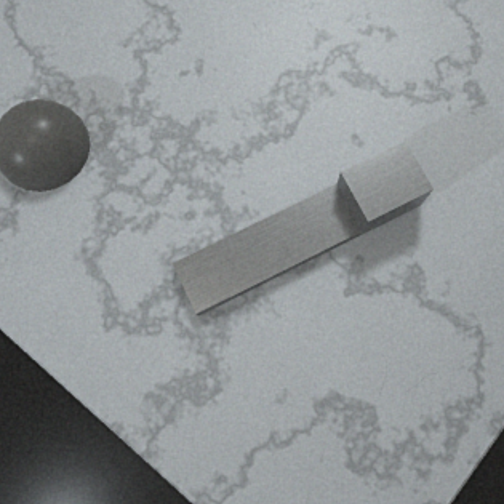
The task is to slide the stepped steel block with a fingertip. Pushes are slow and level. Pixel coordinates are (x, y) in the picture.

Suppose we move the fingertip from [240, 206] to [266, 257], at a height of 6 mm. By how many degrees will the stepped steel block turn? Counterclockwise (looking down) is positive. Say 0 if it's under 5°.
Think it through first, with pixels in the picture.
In the picture, it goes mostly down.
The center of mass is at [329, 217].
The push's line passes left of the center of mass.
Pushing down, left of the center of mass, turns it counterclockwise.
Answer: 21
